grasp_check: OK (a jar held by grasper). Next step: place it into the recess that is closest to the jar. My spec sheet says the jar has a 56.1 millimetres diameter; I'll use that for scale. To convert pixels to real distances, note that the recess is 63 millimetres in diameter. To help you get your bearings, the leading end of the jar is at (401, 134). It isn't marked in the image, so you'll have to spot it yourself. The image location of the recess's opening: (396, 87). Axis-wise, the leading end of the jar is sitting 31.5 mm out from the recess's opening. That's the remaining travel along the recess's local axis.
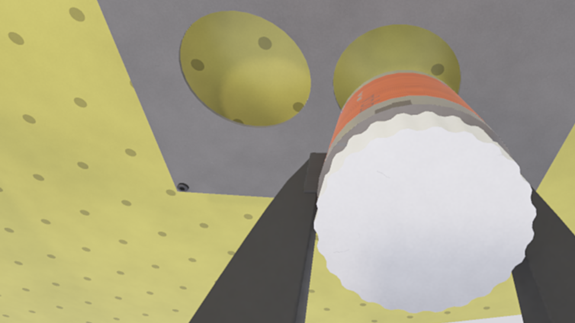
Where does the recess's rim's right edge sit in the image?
(461, 80)
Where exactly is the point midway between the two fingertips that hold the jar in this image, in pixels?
(406, 165)
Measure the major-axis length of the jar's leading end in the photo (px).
121
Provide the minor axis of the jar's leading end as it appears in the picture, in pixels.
112
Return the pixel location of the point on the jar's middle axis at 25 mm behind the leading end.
(406, 157)
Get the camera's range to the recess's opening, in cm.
17.3 cm
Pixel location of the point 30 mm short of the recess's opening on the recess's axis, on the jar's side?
(399, 123)
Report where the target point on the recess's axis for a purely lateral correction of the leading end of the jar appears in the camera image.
(399, 125)
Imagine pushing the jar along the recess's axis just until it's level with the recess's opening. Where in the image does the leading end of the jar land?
(398, 96)
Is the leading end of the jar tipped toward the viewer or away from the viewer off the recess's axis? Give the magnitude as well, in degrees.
18 degrees away
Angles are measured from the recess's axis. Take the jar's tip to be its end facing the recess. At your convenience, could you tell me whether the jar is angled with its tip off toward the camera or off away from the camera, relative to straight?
Away
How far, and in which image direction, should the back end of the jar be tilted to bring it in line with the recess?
2° to the left
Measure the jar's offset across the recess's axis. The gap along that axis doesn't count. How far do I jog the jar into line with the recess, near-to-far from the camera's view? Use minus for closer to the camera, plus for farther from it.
-5.0 mm
